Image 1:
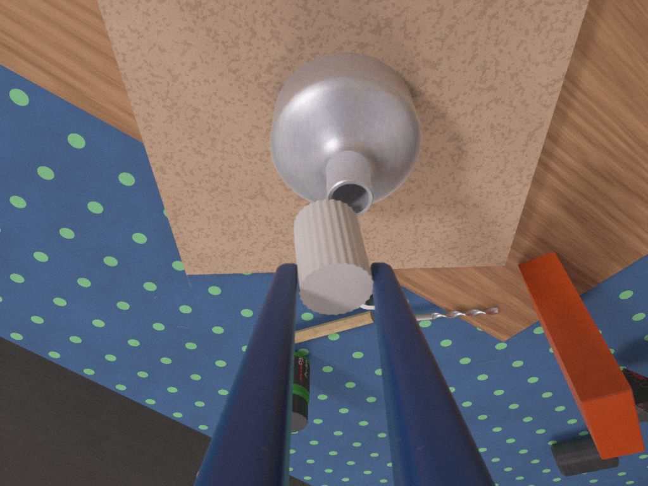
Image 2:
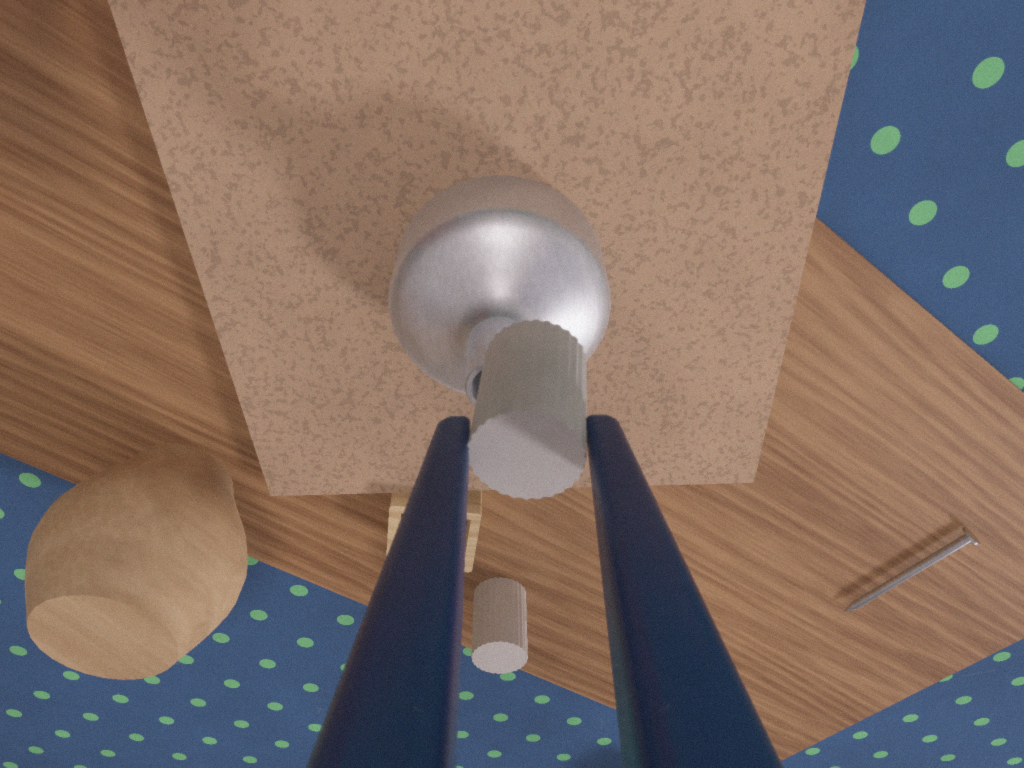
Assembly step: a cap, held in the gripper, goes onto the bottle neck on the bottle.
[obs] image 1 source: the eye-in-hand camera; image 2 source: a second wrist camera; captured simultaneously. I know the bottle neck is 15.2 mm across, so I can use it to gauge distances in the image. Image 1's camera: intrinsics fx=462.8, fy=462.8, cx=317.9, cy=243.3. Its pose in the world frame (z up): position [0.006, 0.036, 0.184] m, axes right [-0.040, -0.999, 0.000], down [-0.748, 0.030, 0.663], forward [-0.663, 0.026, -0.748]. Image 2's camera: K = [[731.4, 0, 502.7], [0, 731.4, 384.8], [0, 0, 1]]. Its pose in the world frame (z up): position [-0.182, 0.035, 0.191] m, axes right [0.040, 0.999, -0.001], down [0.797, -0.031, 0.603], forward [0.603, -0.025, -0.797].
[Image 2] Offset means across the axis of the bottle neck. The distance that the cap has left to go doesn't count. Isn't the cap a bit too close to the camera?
Yes
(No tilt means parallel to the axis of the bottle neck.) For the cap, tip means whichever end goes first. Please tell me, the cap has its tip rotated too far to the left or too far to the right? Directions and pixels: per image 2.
Too far to the right.
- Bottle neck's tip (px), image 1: (350, 199)
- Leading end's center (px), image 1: (325, 225)
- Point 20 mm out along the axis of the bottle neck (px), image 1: (353, 239)
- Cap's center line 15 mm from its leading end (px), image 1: (330, 255)
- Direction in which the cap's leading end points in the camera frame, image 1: [-0.09, -0.66, 0.75]
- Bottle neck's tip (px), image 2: (498, 388)
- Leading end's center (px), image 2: (535, 362)
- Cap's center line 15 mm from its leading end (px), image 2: (531, 406)
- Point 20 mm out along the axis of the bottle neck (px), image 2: (498, 448)
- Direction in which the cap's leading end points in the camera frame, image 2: [0.09, -0.60, 0.79]
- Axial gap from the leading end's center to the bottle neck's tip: 2.5 mm
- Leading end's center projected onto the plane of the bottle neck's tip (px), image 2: (535, 355)
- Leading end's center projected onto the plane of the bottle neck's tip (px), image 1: (325, 220)
